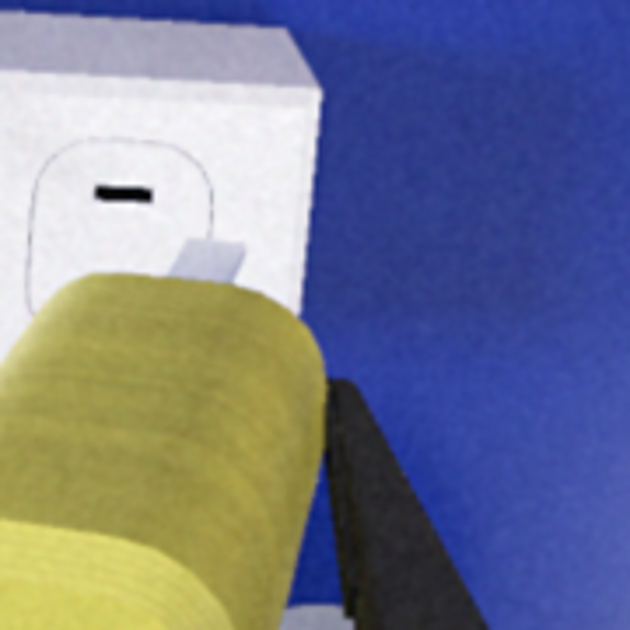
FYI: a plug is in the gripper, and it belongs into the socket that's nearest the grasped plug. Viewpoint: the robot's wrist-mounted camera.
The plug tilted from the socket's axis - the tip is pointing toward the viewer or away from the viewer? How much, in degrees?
Away, 4°
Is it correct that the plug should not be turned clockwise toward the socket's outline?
No
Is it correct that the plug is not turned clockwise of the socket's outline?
Yes
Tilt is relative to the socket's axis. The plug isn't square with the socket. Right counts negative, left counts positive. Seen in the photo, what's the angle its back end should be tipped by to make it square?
-17°
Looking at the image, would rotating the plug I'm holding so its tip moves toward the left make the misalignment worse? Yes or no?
No
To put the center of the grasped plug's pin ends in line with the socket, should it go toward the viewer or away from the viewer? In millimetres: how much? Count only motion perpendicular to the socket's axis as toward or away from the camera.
Toward, 2.4 mm
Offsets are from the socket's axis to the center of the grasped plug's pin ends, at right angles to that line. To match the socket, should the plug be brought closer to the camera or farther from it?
Closer
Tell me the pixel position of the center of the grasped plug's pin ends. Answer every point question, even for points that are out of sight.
(216, 302)
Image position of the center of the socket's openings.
(119, 247)
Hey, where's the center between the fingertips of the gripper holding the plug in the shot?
(144, 391)
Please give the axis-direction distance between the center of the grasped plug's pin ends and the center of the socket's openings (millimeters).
12.8 mm
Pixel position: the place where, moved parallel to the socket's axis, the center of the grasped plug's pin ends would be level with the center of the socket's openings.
(204, 252)
